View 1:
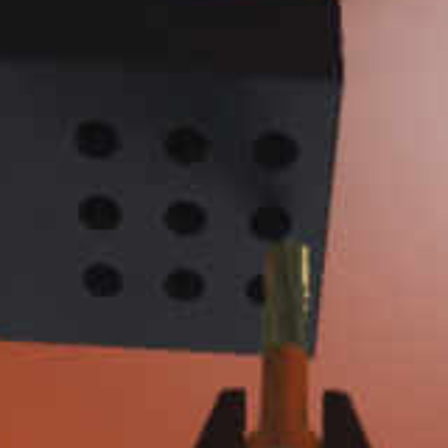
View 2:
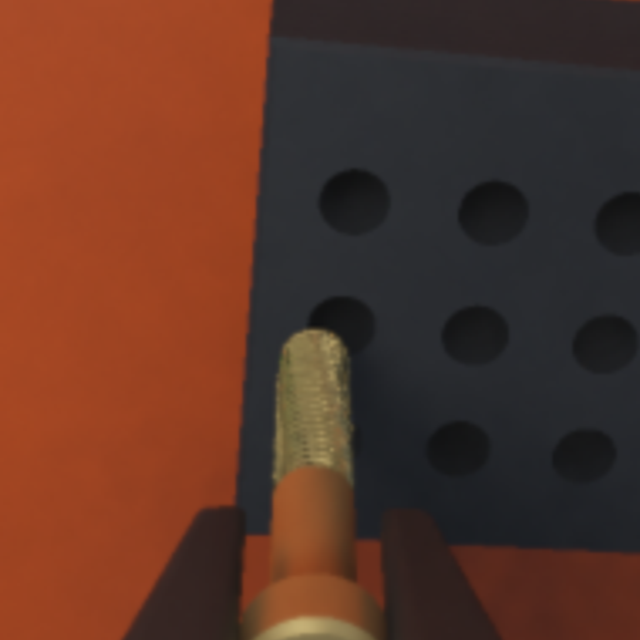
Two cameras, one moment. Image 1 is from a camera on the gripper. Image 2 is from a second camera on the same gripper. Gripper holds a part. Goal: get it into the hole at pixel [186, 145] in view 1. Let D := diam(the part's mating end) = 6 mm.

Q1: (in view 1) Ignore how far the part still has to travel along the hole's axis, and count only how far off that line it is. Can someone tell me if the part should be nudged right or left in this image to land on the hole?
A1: It should be nudged left.
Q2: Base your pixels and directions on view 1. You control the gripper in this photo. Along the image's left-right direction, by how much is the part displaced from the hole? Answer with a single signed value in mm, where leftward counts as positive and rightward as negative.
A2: -15.4 mm
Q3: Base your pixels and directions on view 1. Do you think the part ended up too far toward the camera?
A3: No
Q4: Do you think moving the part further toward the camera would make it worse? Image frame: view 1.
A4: No
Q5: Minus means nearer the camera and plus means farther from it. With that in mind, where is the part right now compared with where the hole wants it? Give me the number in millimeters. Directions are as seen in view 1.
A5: +12.2 mm
